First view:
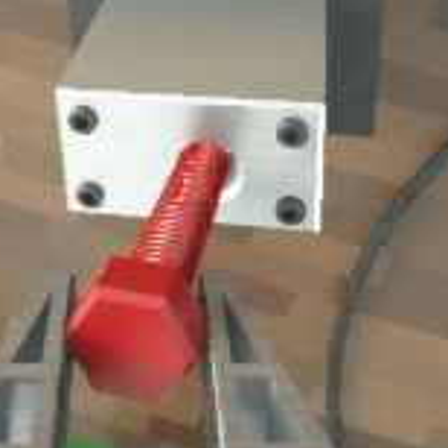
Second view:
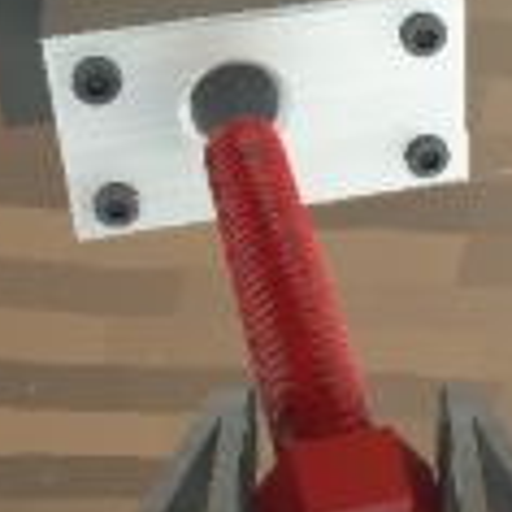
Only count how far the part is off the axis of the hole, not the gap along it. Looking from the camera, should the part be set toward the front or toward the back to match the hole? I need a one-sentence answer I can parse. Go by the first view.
It should be set toward the back.

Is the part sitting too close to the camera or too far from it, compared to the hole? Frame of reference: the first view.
Too close

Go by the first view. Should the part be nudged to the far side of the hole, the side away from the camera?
Yes

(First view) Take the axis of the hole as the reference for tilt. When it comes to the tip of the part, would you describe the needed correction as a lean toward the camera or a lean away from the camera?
Toward

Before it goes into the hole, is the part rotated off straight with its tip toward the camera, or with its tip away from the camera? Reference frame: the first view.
It's rotated with its tip away from the camera.

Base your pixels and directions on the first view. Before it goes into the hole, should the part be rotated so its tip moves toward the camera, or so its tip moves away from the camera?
It should be rotated so its tip moves toward the camera.

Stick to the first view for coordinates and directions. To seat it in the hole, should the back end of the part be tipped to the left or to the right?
right

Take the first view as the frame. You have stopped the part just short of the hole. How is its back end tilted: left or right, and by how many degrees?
Left, 4.5°

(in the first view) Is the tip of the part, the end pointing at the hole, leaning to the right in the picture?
Yes

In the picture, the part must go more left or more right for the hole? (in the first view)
More right
